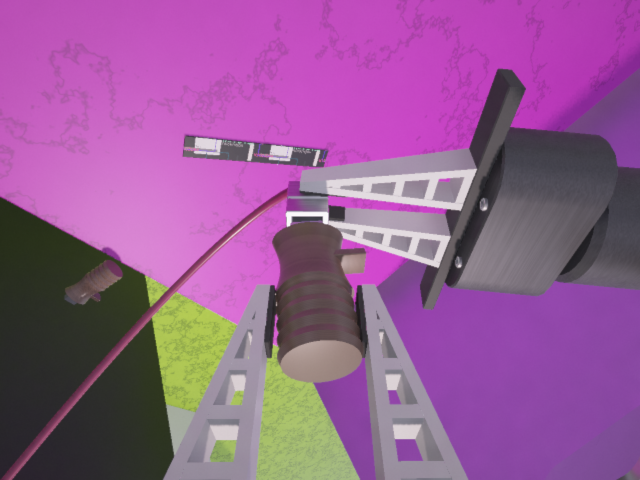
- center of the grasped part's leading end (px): [306, 227]
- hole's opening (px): [307, 222]
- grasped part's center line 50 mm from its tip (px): [318, 332]
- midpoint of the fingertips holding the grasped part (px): [316, 293]
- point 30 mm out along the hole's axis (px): [306, 274]
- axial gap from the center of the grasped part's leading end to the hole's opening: 10.9 mm
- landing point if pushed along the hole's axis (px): [306, 209]

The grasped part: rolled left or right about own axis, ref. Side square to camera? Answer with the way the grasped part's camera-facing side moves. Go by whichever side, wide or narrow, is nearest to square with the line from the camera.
right

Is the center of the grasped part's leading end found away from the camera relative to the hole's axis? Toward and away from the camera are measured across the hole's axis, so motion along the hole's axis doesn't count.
no

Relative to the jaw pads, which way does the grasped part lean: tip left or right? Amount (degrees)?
left, 5°

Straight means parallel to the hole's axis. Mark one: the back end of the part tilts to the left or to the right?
right
